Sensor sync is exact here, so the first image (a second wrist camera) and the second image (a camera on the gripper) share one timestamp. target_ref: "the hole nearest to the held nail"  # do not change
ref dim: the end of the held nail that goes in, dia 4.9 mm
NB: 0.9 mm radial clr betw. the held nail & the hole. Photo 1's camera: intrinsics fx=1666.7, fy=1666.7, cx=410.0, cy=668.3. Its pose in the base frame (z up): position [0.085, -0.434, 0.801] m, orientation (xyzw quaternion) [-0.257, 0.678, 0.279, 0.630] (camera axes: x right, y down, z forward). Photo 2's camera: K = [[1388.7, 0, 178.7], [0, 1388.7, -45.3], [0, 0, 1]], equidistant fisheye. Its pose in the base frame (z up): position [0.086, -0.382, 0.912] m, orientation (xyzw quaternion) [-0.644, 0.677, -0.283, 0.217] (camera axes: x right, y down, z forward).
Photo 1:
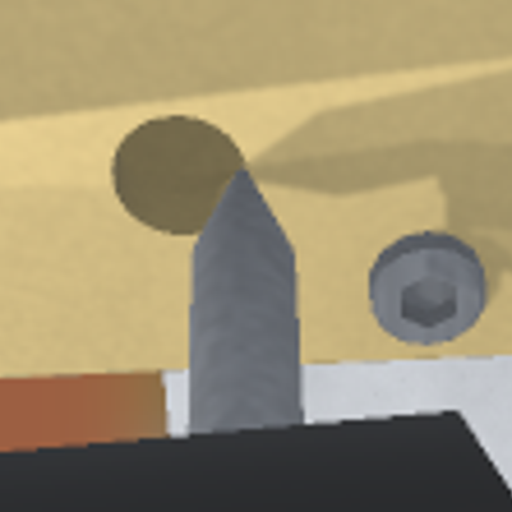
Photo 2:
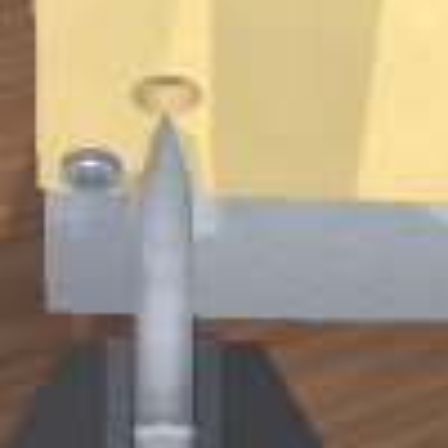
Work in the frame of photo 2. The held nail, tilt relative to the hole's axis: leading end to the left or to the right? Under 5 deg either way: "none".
none
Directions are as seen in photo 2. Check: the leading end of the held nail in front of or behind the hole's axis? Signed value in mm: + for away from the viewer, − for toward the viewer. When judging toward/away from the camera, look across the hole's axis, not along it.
+3.1
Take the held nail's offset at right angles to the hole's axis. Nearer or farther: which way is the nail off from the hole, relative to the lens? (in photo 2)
Farther
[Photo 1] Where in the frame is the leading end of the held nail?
(242, 175)
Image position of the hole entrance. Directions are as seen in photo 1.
(180, 177)
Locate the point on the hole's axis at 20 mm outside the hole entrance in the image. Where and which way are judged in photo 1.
(172, 445)
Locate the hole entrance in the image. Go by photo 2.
(166, 96)
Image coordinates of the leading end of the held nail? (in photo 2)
(165, 116)
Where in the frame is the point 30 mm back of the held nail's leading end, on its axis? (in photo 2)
(163, 408)
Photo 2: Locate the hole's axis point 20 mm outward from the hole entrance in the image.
(166, 285)
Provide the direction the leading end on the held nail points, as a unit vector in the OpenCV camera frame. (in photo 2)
[0.00, -0.75, 0.66]
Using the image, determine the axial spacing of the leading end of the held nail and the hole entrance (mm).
0.1 mm
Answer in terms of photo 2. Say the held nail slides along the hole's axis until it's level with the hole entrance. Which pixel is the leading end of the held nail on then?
(165, 115)
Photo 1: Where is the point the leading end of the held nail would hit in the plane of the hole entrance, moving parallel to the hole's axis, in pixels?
(242, 173)
